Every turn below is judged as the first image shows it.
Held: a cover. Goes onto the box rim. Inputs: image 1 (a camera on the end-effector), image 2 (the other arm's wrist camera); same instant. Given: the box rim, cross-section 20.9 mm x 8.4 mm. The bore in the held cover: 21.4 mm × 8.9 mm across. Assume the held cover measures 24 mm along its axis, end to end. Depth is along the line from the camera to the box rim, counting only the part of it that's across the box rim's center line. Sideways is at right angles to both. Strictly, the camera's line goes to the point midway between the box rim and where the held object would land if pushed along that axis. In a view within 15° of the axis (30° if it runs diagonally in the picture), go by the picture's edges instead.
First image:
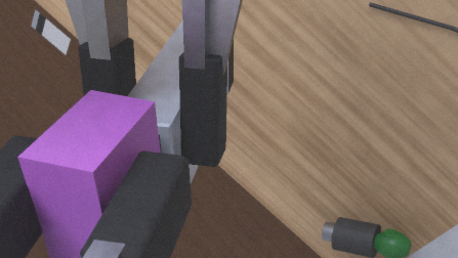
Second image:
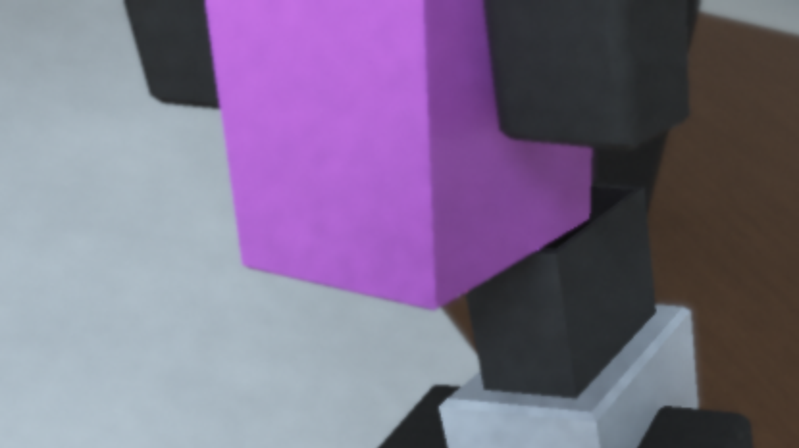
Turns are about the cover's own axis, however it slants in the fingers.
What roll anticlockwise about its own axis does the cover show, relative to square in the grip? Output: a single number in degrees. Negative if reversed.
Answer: 0
